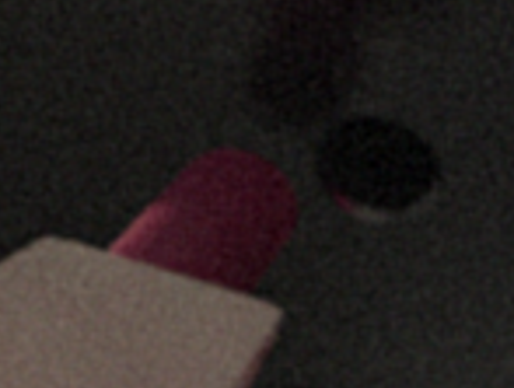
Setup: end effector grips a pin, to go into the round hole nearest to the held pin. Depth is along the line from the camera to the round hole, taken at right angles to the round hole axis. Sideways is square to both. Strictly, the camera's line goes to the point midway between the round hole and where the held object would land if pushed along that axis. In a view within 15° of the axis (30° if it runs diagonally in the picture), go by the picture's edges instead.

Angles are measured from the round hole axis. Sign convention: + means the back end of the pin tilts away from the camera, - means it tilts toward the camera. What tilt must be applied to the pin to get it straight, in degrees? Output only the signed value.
+6

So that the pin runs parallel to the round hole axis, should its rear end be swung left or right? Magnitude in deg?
Right, 6 deg

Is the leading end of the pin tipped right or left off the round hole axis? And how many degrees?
Right, 6 deg
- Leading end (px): (239, 202)
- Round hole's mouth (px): (378, 170)
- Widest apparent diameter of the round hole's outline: 117 px
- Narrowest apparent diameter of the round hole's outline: 91 px
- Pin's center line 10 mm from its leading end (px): (198, 252)
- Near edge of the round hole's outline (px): (398, 128)
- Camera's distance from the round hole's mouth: 15.5 cm
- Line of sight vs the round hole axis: 36 deg
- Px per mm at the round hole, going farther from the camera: 7.9
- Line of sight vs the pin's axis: 34 deg
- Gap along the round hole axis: 10.7 mm
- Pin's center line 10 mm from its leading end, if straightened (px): (206, 265)
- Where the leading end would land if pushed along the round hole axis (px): (270, 143)
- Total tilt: 8 deg
